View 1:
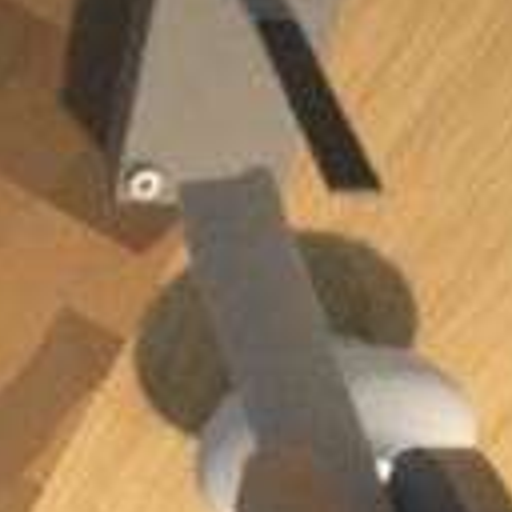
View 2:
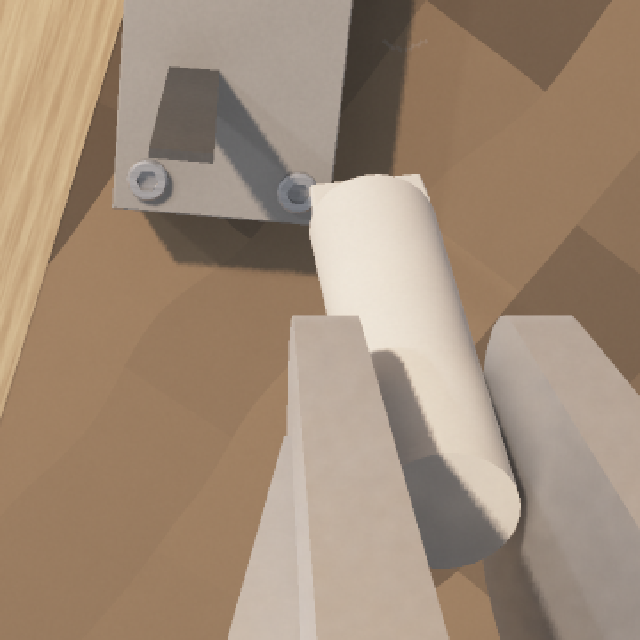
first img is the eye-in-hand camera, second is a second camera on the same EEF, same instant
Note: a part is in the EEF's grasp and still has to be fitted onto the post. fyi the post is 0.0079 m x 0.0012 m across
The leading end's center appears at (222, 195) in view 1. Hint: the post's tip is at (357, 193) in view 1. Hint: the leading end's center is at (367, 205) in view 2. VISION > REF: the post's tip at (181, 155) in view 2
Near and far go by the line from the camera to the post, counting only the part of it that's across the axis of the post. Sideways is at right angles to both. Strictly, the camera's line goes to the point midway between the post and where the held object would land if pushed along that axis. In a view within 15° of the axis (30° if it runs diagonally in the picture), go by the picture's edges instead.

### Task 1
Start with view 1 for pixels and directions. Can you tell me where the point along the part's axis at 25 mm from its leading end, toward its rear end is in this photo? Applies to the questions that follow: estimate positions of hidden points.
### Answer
(259, 297)

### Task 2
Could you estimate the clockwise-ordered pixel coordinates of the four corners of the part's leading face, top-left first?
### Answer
(178, 182), (270, 169), (266, 207), (177, 219)

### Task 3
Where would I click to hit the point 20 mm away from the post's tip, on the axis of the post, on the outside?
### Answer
(394, 270)

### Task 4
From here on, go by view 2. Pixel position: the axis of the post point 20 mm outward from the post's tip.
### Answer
(175, 196)

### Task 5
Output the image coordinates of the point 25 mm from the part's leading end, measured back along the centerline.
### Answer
(382, 265)

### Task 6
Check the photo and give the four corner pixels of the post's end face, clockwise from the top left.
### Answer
(149, 147), (214, 153), (213, 163), (148, 157)

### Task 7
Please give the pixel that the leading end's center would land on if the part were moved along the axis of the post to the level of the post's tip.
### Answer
(362, 192)

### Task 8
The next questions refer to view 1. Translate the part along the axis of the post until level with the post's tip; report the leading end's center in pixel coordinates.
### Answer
(215, 172)

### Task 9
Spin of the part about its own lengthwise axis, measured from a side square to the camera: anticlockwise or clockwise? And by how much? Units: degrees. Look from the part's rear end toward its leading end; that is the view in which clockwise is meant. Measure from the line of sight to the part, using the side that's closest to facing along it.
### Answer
19° clockwise

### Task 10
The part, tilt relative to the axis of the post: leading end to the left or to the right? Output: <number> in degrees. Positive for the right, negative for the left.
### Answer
-1

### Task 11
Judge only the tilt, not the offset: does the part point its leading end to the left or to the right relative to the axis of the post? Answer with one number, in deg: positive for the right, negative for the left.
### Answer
-1

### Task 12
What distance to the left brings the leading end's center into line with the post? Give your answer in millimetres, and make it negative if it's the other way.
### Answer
-17.2

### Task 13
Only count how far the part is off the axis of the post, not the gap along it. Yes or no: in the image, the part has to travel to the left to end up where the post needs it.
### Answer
No

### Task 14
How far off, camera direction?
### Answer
14.4 mm too close to the camera.

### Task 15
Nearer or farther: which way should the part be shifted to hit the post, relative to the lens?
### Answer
Farther

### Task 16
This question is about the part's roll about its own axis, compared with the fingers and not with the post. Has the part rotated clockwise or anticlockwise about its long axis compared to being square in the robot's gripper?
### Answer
anticlockwise

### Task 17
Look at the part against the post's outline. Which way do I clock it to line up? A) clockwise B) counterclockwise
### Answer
A

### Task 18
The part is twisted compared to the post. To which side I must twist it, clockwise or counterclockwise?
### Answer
Clockwise

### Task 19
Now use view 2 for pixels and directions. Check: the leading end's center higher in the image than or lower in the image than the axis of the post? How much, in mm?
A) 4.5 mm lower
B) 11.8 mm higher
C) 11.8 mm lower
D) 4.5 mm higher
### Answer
A
